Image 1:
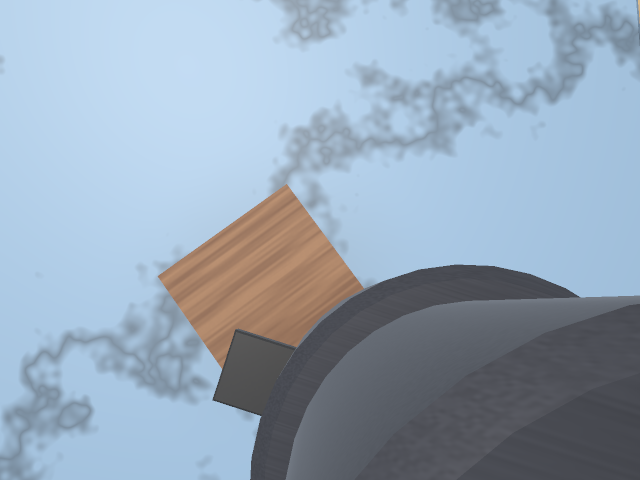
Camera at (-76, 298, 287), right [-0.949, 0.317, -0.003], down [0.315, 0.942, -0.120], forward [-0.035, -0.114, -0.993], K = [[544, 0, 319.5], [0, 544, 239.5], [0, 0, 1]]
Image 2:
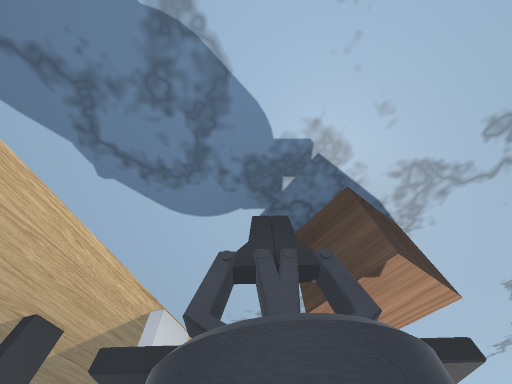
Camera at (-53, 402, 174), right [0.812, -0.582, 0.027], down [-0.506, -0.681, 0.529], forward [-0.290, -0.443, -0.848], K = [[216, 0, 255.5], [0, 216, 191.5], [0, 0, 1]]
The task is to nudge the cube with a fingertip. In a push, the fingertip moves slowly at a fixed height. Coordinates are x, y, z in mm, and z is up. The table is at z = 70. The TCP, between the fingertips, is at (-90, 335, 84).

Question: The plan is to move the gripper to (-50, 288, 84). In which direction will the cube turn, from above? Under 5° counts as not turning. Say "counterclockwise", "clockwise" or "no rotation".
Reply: clockwise
